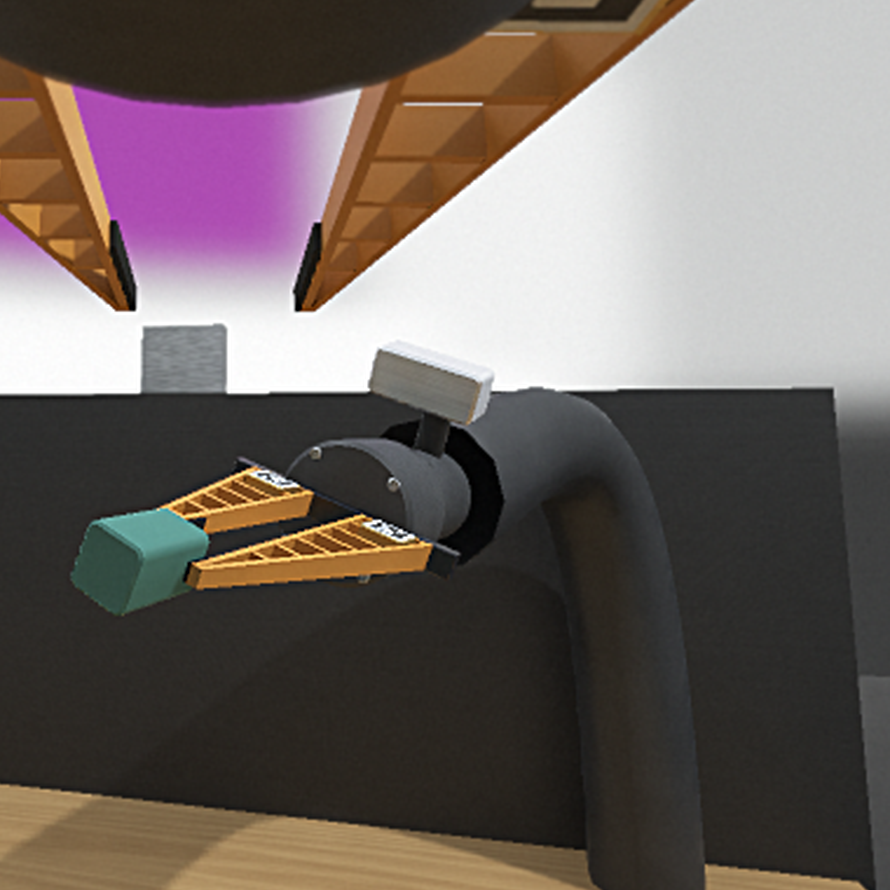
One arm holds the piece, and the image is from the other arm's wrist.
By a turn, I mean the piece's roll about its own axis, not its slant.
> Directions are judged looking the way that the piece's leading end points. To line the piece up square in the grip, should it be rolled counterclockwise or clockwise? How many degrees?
5 degrees clockwise

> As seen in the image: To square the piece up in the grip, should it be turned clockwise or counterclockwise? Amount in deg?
5 degrees counterclockwise
